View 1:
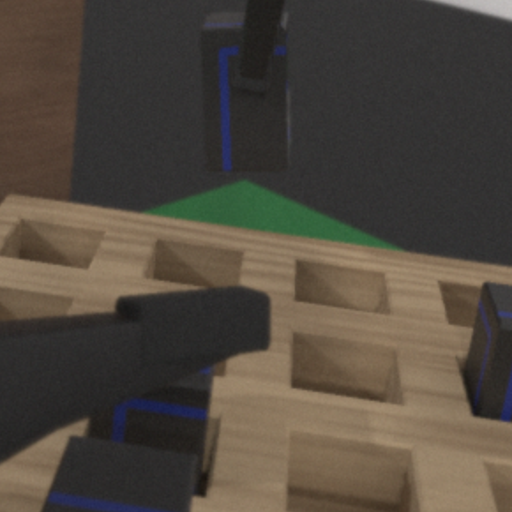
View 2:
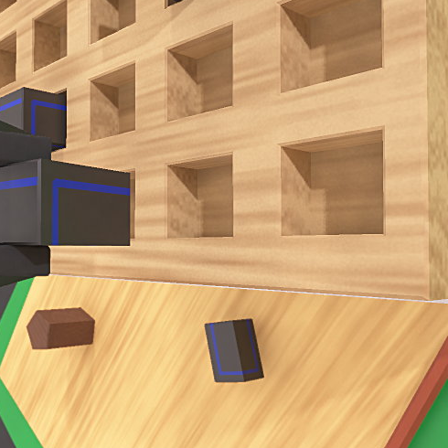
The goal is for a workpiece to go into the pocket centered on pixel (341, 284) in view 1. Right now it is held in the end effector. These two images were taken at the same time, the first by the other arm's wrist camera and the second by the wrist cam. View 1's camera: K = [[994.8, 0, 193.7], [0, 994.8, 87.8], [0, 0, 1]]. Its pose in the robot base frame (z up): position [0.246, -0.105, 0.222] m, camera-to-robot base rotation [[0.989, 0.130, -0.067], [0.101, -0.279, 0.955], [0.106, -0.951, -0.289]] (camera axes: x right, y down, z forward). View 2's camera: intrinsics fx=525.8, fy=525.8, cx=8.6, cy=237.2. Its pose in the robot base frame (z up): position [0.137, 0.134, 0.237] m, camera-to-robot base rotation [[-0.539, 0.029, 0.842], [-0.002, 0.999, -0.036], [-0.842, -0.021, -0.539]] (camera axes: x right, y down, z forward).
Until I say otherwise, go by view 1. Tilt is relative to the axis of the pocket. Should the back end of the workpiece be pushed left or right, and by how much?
Right, 9°
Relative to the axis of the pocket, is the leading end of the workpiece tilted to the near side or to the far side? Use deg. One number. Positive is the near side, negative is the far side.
0
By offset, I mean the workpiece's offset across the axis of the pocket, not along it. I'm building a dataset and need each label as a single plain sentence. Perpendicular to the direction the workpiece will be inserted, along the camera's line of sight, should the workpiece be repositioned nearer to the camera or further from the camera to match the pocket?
It should be repositioned nearer to the camera.
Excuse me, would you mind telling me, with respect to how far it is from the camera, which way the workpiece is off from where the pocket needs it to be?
Too far from the camera
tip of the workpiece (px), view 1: (249, 157)
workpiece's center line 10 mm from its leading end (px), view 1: (248, 118)
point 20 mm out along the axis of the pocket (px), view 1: (354, 208)
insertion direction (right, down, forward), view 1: [-0.11, 0.95, 0.29]
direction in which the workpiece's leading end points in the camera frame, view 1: [0.04, 0.96, 0.27]
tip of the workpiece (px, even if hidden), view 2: (102, 211)
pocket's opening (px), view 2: (109, 206)
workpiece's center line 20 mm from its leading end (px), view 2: (51, 207)
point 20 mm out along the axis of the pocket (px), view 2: (64, 203)
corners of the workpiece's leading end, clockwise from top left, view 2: (77, 182), (129, 175), (129, 243), (77, 244)
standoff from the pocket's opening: 27.4 mm
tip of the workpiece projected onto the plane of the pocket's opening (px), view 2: (169, 215)
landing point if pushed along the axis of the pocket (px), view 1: (236, 260)
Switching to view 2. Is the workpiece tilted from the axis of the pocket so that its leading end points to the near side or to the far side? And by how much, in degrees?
far side, 9 degrees
